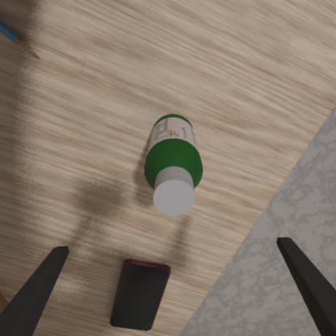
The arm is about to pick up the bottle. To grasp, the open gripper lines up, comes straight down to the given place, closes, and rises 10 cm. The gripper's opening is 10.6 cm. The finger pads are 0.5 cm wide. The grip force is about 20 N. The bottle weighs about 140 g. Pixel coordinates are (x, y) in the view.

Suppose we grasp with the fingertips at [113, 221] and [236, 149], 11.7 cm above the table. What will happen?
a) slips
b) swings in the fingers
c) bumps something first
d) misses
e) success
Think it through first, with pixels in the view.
Way in: clear.
The fingers overlap it by 1.6 cm from their tips.
Width at the pads: 2.7 cm
Once gripped, the pads press on it head-on.
Weight: about 140 g
Center of mass: [173, 154], 0.1 cm horizontally from the middle of where it's gripped
The pads can hold that.
Answer: e
